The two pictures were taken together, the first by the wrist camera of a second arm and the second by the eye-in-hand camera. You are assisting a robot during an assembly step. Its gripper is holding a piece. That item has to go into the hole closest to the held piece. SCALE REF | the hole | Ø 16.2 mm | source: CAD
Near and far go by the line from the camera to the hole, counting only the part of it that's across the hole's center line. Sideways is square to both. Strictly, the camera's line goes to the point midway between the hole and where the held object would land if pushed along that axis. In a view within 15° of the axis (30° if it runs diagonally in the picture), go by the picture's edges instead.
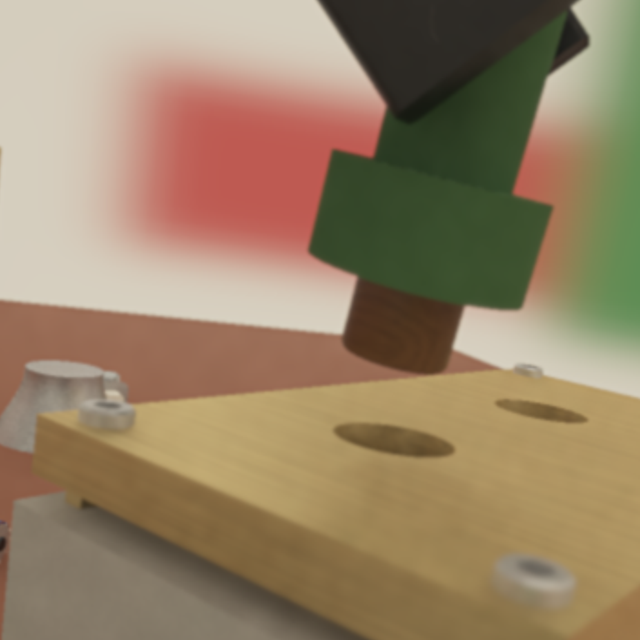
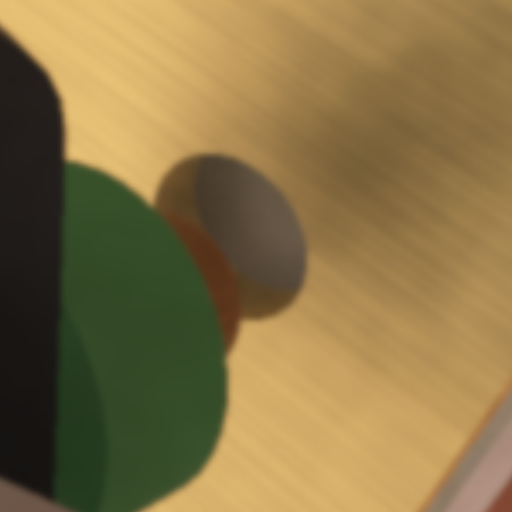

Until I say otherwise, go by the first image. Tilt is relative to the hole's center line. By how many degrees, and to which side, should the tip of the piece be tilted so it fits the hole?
6° to the right
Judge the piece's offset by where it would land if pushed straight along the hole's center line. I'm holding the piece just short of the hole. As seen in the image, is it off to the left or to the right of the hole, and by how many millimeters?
To the left, 1.9 mm
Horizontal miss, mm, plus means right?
-1.9 mm
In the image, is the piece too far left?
Yes
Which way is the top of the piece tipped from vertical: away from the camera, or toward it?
toward
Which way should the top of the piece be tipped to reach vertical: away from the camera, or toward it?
away
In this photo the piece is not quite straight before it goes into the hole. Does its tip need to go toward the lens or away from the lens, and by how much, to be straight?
Toward the lens, 5°
